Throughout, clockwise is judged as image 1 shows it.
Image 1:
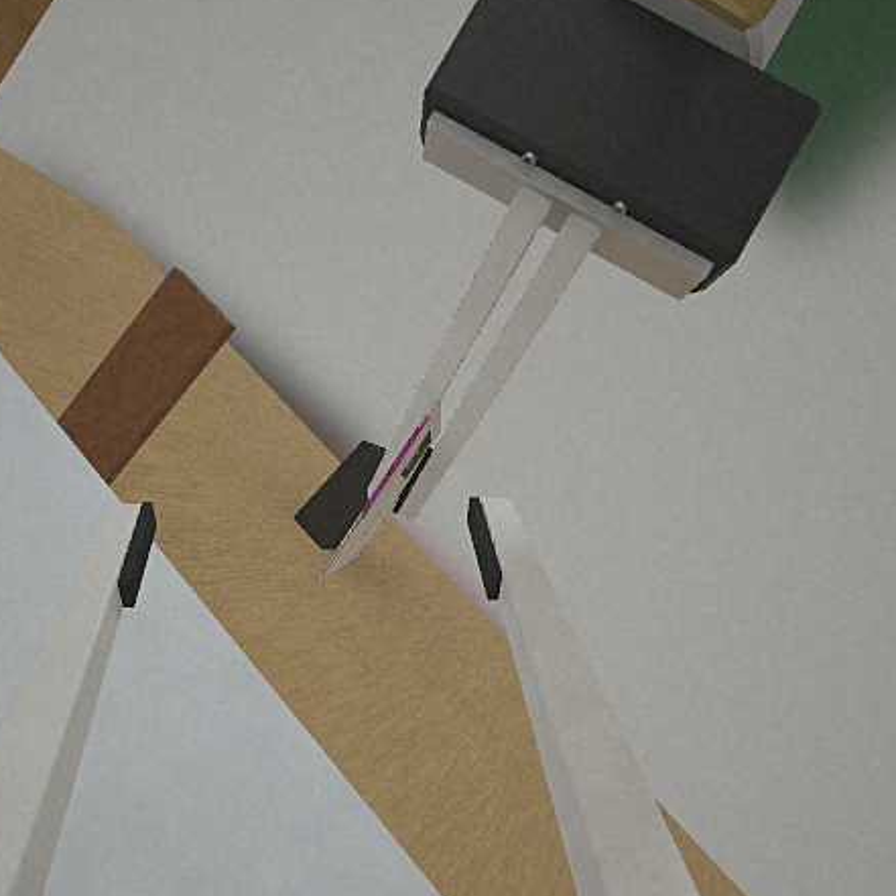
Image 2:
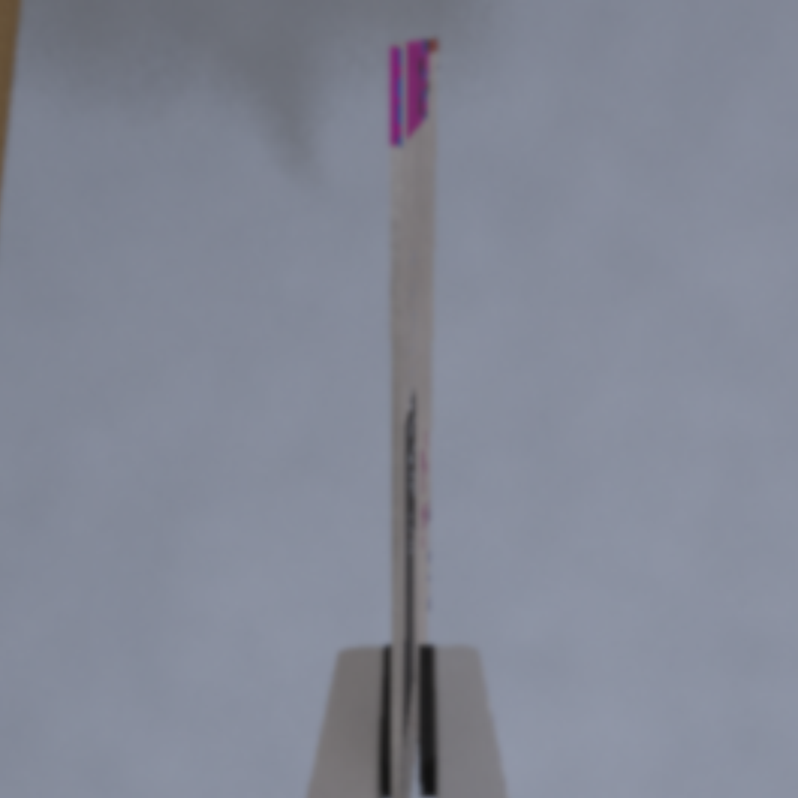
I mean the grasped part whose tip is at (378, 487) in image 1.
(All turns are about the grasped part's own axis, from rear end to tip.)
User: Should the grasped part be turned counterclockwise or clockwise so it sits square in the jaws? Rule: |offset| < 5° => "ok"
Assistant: ok
